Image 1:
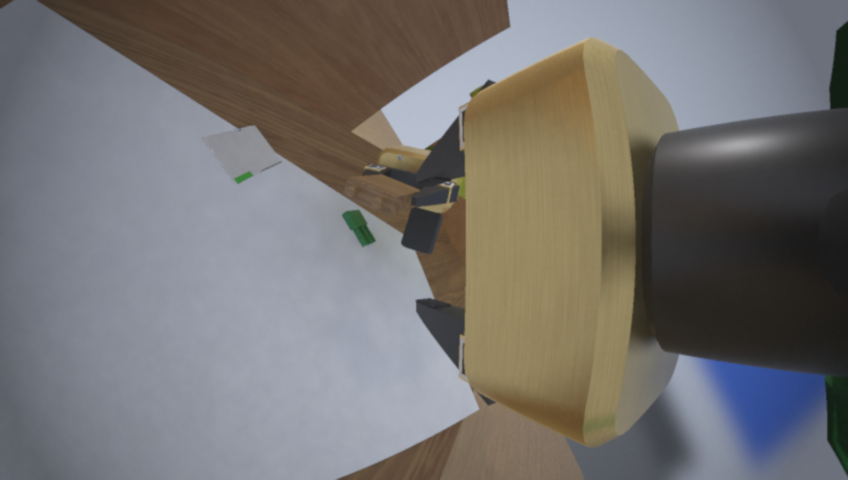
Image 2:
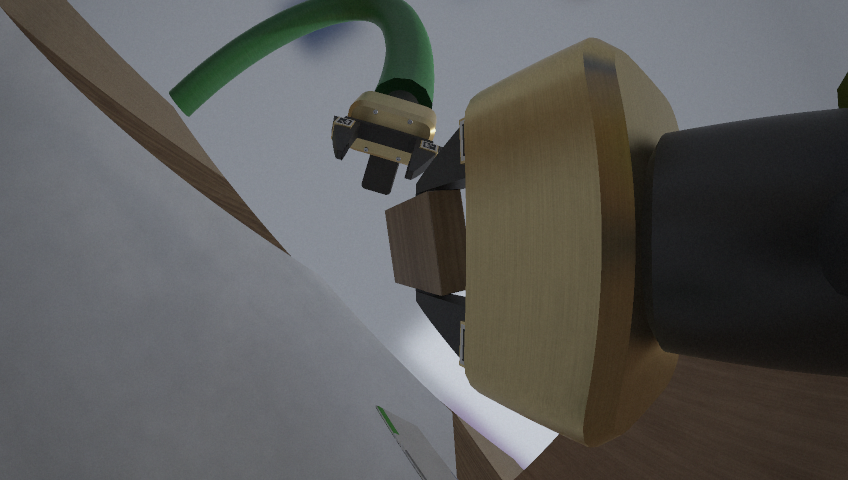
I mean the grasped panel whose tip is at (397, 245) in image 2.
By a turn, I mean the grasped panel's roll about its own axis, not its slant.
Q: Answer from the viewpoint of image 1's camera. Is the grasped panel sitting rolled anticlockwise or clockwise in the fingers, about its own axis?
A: Clockwise
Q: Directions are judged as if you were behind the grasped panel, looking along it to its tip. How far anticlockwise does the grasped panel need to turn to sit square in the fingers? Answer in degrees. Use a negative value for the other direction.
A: -8
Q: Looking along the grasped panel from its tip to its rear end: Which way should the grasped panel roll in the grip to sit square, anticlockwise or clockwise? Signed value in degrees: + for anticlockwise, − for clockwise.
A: 8
